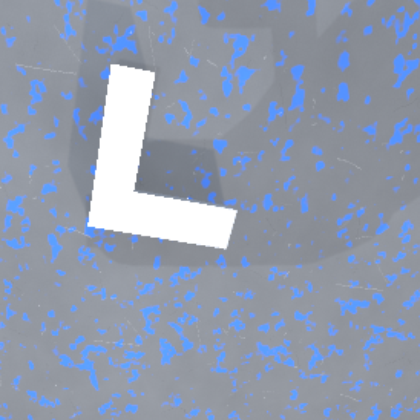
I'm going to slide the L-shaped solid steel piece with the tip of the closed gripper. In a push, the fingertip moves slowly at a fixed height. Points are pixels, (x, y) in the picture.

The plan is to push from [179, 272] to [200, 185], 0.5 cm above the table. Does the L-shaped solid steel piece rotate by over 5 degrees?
Yes
